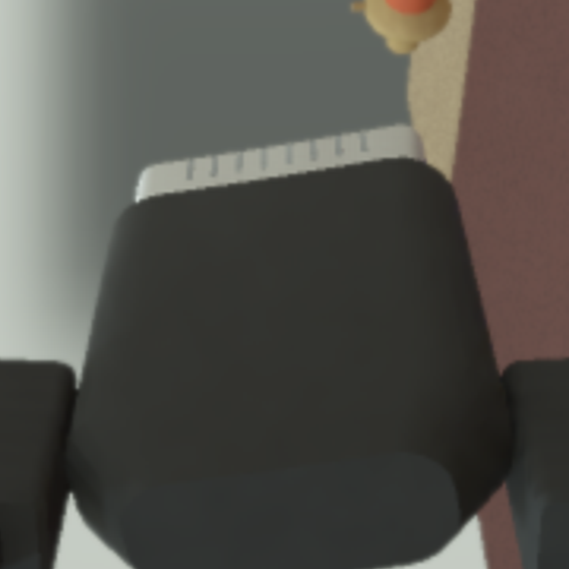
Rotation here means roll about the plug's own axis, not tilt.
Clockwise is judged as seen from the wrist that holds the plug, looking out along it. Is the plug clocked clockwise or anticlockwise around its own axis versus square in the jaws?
anticlockwise
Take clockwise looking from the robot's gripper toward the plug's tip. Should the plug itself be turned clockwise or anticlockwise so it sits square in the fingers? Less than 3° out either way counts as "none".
clockwise
